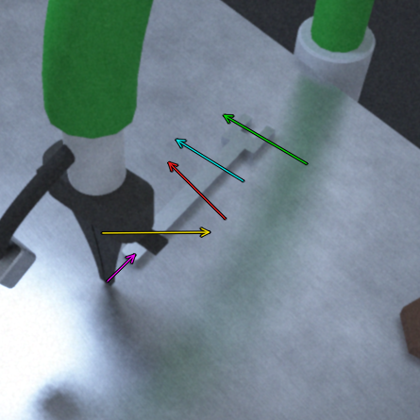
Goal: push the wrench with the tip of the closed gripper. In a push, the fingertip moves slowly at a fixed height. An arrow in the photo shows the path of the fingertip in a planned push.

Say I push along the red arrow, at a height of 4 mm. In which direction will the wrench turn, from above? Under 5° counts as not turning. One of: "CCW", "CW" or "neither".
CW
